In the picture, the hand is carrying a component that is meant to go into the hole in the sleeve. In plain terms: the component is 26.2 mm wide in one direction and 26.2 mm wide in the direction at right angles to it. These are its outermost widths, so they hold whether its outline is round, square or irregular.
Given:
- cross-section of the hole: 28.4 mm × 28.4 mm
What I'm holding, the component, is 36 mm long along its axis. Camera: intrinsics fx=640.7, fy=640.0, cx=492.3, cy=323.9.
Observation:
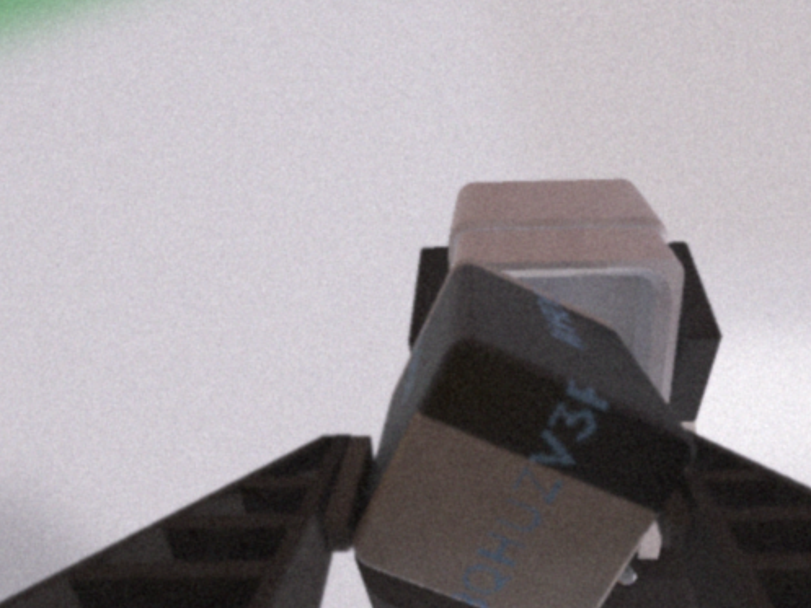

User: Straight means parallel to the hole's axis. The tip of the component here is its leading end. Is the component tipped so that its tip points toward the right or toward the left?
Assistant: Its tip points toward the left.
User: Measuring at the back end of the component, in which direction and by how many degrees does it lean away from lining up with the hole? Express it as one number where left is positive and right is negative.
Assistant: -4°
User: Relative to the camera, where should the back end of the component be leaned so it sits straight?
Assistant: Away from the camera
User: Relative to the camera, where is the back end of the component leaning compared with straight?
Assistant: Toward the camera
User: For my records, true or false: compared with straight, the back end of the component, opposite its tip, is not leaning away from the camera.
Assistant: True
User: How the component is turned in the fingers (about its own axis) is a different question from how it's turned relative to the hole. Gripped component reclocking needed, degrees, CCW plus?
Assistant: +27°
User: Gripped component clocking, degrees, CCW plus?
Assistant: -27°
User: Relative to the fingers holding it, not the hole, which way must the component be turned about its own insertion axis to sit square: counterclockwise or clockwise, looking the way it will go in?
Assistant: Counterclockwise
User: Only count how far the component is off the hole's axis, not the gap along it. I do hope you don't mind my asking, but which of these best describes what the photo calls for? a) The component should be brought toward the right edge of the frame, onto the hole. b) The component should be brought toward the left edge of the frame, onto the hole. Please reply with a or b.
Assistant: a
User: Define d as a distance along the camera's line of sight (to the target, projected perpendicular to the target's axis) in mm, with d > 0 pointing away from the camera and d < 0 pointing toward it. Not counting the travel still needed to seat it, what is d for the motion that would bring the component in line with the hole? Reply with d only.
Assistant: 4
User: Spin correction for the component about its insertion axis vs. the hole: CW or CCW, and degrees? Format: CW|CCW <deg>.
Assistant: CCW 28
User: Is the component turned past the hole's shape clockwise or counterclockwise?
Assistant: clockwise
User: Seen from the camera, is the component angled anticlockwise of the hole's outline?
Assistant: No
